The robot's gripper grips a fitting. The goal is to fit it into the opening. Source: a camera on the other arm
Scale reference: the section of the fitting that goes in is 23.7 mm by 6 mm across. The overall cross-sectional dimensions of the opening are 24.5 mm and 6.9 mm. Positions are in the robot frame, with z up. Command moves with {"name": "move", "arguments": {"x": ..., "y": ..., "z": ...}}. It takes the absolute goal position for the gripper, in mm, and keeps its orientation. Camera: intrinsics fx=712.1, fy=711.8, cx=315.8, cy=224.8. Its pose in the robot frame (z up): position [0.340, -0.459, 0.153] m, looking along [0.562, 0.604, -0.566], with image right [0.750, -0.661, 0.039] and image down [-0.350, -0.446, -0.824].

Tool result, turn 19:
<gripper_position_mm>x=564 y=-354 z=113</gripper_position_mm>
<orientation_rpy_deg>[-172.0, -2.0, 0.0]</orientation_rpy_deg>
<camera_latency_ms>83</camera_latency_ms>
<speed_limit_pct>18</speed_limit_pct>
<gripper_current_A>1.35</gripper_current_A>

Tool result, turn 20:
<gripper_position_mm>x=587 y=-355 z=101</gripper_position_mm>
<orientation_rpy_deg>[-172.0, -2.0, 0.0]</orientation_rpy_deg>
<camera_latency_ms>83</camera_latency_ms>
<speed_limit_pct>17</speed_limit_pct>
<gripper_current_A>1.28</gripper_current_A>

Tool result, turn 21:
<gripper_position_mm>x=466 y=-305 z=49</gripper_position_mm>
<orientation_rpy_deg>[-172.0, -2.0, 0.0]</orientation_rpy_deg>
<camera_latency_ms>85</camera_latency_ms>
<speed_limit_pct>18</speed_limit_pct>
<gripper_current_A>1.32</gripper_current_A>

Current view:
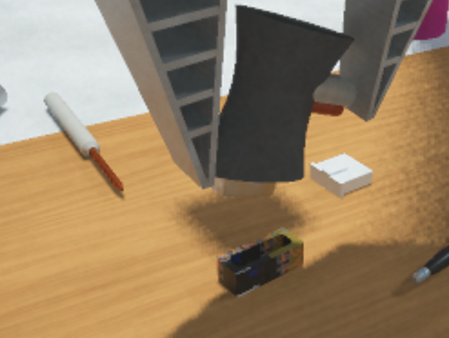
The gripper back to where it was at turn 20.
{"name": "move", "arguments": {"x": 587, "y": -355, "z": 101}}
